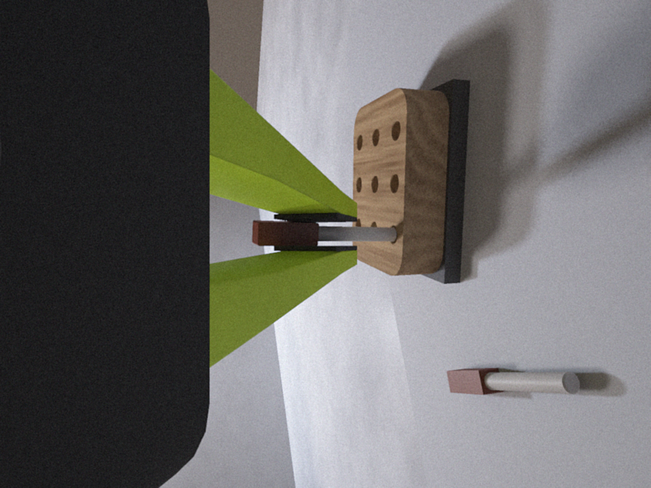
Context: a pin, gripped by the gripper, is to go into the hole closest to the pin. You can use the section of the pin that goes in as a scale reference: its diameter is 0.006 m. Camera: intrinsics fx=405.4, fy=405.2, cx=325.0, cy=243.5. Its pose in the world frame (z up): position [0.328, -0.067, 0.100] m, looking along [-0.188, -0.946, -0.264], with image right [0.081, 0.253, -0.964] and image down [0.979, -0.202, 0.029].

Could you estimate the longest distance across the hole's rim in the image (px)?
18

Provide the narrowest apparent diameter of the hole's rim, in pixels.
8

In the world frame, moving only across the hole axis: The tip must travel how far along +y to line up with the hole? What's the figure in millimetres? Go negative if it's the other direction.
-1.7

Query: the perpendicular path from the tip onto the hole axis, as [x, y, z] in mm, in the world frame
[-0.4, -1.7, 0.0]

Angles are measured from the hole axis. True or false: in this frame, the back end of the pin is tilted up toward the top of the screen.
True

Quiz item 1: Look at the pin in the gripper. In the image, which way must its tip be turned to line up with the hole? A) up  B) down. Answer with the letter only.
A

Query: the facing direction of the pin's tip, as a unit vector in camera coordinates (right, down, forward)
[0.90, 0.00, 0.43]

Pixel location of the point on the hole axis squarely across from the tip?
(391, 234)

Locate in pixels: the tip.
(393, 234)

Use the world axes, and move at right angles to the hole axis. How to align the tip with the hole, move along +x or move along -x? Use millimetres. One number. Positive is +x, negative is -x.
-0.4

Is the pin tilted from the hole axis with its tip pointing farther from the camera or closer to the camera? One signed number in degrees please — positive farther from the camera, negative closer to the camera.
9.9

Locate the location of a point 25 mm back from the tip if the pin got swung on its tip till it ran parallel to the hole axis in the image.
(336, 235)

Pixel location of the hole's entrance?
(392, 234)

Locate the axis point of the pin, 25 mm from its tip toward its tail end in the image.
(340, 233)

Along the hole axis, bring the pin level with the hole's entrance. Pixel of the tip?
(394, 234)

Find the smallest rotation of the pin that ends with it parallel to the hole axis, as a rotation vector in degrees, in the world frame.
[10, 0, 0]
